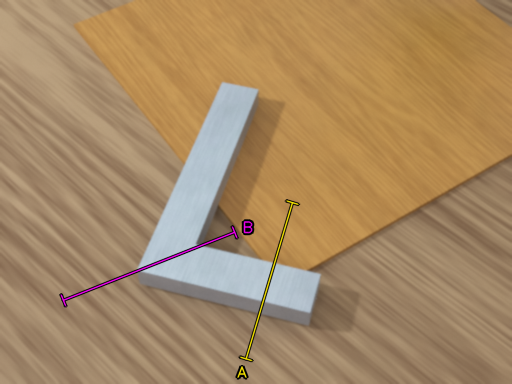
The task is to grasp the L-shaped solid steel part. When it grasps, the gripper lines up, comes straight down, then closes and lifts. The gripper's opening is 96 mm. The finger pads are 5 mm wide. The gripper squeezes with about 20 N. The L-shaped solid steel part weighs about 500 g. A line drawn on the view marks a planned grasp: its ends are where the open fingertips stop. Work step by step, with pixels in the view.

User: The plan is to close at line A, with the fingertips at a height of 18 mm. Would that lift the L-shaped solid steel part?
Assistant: Open fingertips: [246, 358] and [292, 202]
Way in: clear.
Between the pads: nothing. They close 5 mm short of it.
Answer: No
